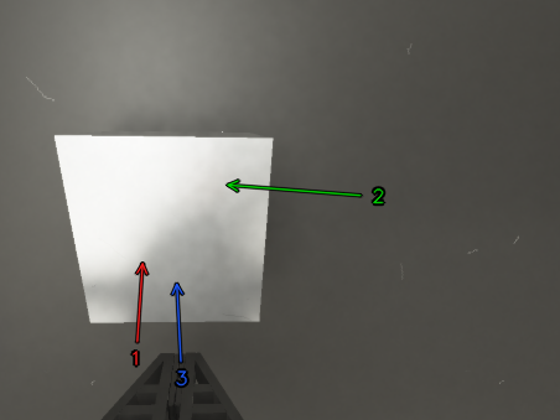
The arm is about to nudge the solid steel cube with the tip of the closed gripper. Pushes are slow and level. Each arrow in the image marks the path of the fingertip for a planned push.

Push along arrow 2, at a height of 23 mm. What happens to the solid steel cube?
It slides, and turns counterclockwise by about 15° (seen from above).

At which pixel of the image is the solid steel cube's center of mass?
(178, 217)

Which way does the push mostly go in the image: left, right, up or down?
left

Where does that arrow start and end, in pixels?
From (360, 195) to (228, 185)
